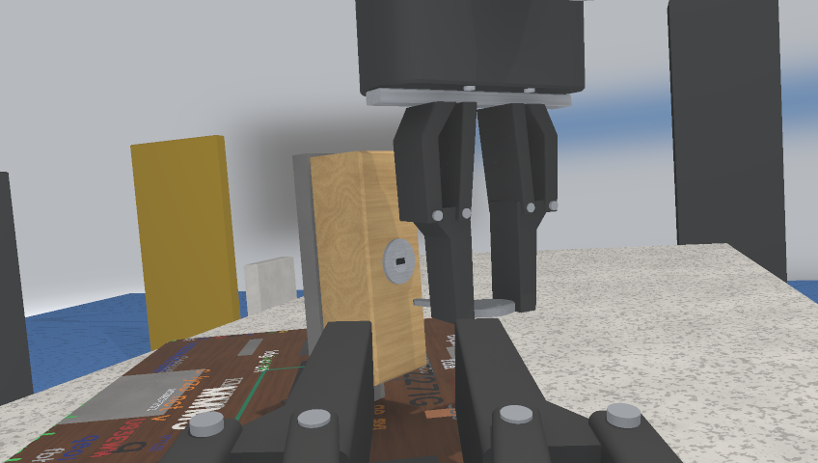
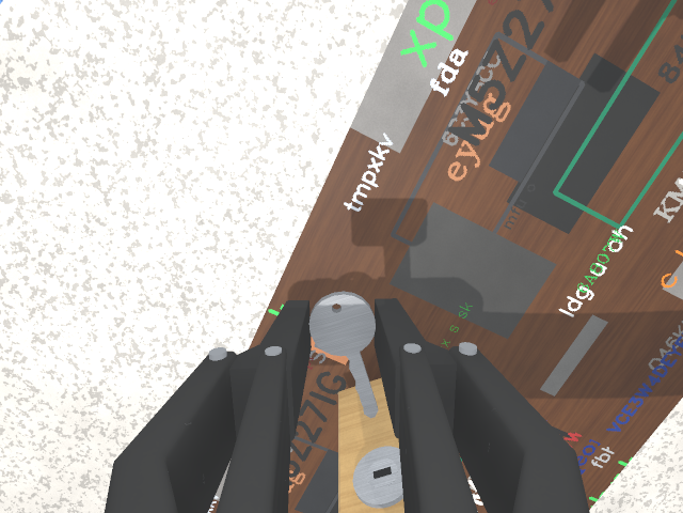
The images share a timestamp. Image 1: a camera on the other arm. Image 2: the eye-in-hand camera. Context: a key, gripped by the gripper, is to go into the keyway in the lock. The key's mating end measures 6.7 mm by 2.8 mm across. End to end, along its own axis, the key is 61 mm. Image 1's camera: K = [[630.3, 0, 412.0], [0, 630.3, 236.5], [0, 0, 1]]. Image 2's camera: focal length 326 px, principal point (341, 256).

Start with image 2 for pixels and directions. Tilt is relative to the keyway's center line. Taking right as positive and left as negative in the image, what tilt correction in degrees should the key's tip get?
3°
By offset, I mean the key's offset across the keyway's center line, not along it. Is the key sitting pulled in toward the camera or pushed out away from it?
Pushed out away from the camera, 21 mm.
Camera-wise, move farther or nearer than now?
Nearer
